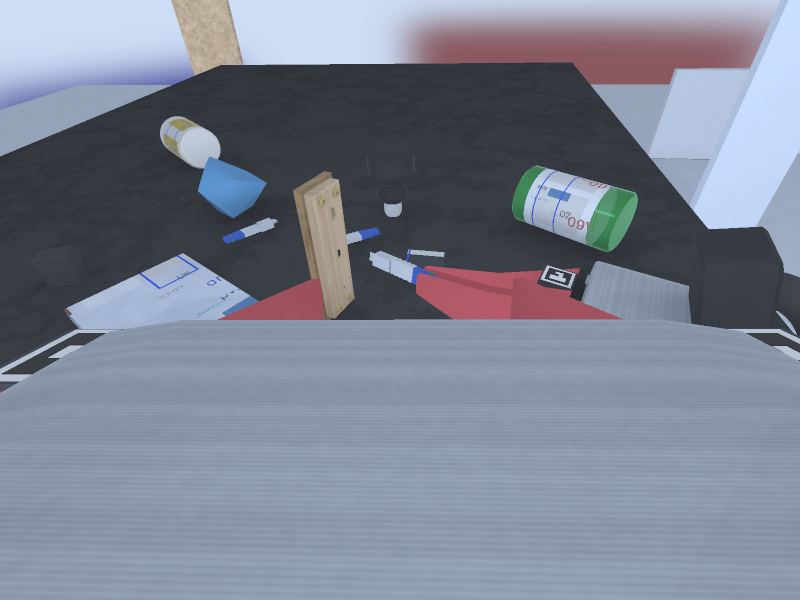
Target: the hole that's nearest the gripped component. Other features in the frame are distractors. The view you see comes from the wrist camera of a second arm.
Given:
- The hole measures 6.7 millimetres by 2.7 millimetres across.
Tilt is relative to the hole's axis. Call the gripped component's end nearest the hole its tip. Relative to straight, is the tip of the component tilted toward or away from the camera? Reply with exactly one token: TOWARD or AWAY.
AWAY

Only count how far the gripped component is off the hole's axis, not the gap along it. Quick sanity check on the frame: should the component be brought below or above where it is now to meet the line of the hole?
Below

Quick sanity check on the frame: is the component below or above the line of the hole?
Above

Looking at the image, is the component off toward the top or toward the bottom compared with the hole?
It's off toward the top of the image.

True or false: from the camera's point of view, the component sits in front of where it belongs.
False

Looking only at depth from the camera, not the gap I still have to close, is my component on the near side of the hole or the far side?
It's on the far side.

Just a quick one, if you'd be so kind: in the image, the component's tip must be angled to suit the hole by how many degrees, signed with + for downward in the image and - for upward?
+7°

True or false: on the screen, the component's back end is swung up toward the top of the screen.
False
